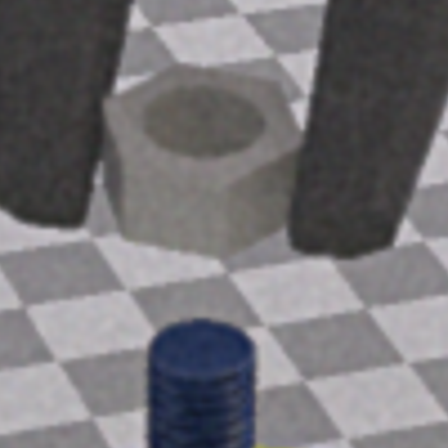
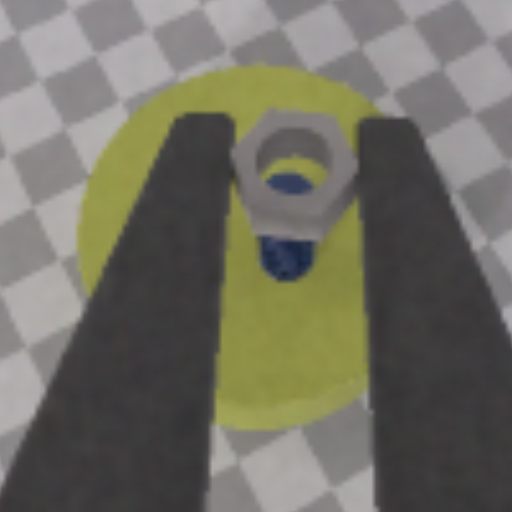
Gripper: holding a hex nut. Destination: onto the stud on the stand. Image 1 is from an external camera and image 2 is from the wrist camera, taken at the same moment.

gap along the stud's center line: 10.1 mm

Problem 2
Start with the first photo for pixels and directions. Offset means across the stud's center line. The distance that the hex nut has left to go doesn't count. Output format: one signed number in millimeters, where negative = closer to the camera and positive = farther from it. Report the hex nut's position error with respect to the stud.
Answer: 2.8

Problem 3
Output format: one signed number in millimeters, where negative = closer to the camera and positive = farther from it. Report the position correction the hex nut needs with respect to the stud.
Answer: -2.8
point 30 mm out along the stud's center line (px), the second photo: (289, 93)
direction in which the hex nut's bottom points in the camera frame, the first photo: [-0.05, 0.81, 0.59]
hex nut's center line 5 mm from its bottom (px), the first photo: (202, 142)

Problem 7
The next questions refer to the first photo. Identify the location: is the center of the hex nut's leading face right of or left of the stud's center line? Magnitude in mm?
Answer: 0.4 mm left
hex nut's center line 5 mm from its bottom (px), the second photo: (294, 168)
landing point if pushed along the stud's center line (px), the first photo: (197, 324)
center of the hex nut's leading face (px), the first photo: (200, 200)
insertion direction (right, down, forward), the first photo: [-0.05, 0.87, 0.49]
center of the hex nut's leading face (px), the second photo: (295, 189)
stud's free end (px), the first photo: (202, 345)
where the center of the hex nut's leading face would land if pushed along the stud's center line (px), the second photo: (294, 220)

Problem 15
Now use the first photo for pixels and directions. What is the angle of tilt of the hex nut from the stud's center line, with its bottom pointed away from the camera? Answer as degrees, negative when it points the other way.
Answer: +7

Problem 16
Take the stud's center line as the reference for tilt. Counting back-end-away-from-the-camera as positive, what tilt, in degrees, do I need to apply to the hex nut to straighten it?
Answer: 7 degrees
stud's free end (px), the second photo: (287, 199)
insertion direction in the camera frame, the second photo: [-0.02, 0.47, 0.88]
